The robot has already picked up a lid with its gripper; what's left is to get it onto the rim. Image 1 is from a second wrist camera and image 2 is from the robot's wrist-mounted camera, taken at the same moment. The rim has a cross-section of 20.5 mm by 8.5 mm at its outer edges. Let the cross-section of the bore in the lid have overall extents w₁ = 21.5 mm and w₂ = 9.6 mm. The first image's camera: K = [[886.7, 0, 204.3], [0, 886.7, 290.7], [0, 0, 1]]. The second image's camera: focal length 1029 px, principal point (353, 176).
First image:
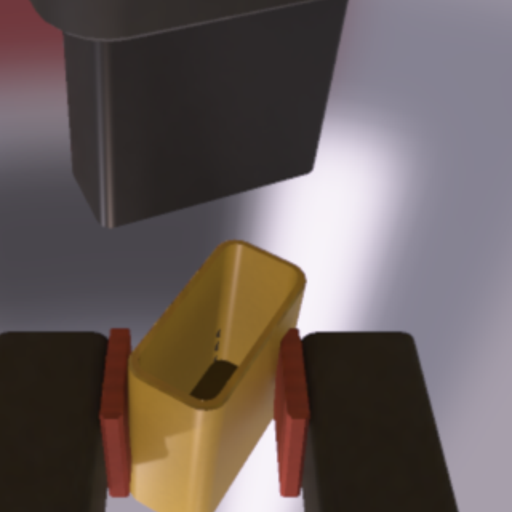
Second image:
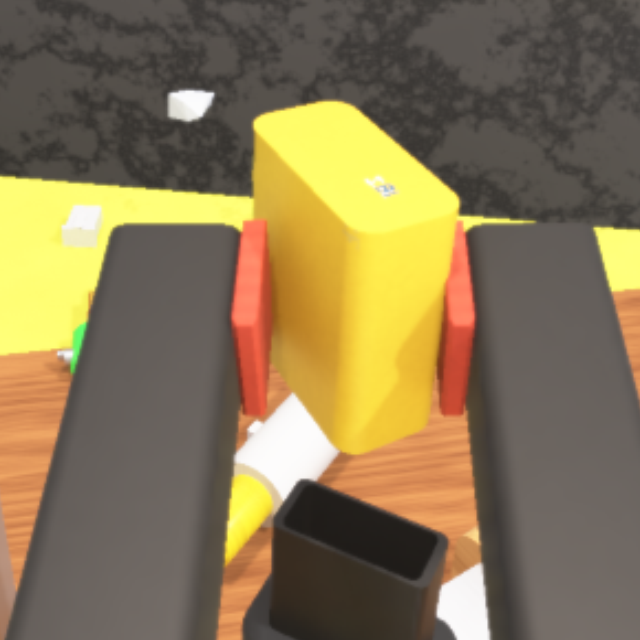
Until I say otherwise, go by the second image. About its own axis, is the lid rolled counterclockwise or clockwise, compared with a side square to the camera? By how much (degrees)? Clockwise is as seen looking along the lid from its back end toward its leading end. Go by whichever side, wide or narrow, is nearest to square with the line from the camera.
counterclockwise, 32.2°
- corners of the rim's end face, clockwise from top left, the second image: (300, 475), (451, 536), (426, 591), (268, 523)
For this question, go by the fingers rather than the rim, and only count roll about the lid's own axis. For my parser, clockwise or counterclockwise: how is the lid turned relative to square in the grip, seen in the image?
counterclockwise
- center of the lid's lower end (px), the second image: (335, 372)
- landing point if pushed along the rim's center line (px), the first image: (242, 155)
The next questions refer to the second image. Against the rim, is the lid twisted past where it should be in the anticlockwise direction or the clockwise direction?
clockwise
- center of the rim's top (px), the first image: (194, 168)
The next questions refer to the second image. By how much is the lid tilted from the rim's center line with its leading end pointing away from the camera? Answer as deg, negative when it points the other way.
0.0
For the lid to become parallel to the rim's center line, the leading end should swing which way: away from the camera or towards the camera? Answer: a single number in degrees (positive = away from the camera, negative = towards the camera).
0.0
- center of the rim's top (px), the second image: (360, 530)
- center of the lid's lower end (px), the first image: (222, 316)
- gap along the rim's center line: 23 mm
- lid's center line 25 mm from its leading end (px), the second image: (349, 181)
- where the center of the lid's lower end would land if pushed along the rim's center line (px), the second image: (325, 515)
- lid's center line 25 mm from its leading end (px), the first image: (207, 434)
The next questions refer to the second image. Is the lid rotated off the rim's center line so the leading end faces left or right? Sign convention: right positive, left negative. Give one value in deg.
0.0
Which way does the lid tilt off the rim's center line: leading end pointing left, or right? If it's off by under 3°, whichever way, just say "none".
none
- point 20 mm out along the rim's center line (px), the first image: (184, 310)
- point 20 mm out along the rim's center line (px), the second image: (372, 409)
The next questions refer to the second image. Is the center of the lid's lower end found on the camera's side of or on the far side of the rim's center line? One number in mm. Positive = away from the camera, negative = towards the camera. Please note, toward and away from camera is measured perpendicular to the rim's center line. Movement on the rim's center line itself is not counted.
2
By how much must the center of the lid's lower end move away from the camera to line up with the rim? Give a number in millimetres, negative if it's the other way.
-2
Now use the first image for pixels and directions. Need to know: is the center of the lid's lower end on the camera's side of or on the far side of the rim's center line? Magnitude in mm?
far side, 2 mm
